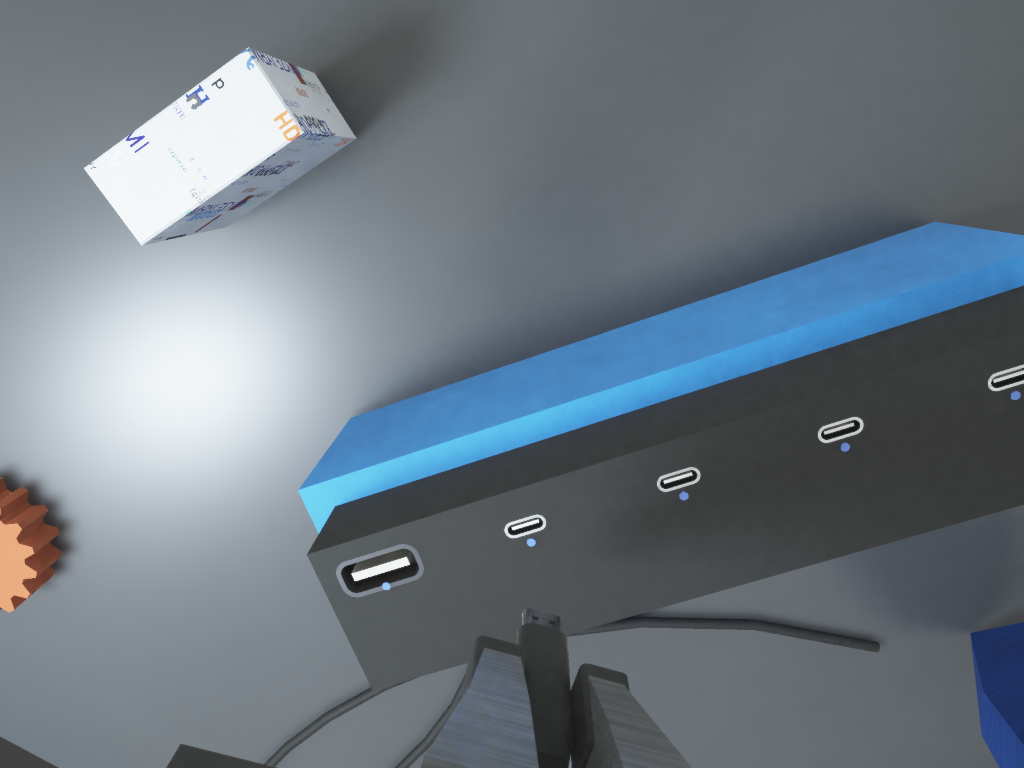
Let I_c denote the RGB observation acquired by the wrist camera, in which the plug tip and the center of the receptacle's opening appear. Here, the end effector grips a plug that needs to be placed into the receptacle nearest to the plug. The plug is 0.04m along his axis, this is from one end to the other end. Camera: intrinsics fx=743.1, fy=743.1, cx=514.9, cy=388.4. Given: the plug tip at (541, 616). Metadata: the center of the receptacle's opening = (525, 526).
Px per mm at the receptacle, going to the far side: 3.9
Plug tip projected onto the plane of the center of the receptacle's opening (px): (541, 565)
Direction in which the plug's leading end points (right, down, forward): [0.03, -0.29, 0.96]
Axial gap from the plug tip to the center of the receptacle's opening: 20.6 mm
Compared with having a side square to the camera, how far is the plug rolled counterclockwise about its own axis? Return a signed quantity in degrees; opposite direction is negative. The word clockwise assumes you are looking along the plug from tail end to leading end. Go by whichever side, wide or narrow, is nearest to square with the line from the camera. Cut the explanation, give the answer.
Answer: -17
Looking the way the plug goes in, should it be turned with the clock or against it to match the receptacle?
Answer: Against it
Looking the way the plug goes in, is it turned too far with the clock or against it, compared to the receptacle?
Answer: With it
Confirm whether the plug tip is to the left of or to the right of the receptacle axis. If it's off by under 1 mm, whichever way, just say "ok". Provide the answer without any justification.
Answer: Right
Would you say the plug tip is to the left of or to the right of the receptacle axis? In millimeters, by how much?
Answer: 3.9 mm right
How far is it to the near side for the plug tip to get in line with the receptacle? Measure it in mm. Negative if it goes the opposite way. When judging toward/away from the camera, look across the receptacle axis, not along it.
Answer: 10.1
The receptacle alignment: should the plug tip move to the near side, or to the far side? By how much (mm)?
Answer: 10.1 mm to the near side
